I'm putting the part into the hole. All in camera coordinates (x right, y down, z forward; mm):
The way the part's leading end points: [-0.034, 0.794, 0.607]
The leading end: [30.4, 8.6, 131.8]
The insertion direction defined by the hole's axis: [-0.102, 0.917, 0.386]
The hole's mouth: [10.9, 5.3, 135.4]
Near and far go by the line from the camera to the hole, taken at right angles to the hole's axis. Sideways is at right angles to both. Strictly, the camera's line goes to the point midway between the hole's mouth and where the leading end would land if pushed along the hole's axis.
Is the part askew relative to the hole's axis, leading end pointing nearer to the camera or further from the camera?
Further
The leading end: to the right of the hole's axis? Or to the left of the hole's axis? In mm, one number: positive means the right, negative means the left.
20.1
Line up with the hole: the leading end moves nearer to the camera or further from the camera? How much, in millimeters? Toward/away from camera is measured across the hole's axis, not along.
Further, 0.3 mm
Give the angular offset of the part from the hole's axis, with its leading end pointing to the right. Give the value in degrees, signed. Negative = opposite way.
1
